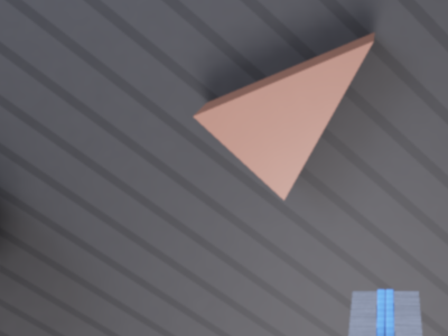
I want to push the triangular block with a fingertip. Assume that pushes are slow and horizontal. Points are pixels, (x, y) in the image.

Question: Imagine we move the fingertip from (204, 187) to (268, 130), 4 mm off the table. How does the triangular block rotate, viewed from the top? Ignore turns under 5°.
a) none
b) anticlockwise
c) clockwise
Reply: a
